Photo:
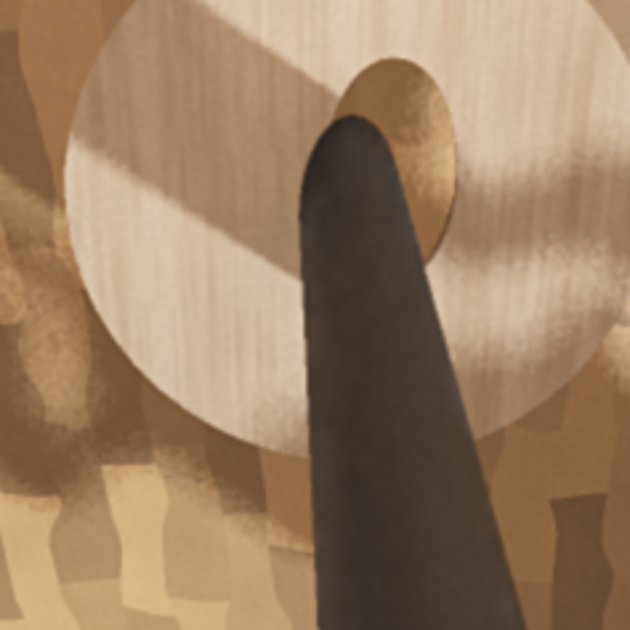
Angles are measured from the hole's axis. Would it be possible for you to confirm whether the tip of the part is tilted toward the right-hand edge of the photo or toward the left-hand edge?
It is tilted toward the left-hand edge.
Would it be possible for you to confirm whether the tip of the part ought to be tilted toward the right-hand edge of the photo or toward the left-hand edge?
It ought to be tilted toward the right-hand edge.
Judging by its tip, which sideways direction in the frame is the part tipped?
Left
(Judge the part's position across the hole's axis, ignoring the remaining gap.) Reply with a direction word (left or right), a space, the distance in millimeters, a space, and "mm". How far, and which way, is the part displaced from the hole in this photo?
left 6.2 mm
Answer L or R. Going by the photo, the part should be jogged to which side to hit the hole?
R
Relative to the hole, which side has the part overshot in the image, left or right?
Left
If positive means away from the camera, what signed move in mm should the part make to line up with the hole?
-5.6 mm
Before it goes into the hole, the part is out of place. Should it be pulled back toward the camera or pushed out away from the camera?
Pulled back
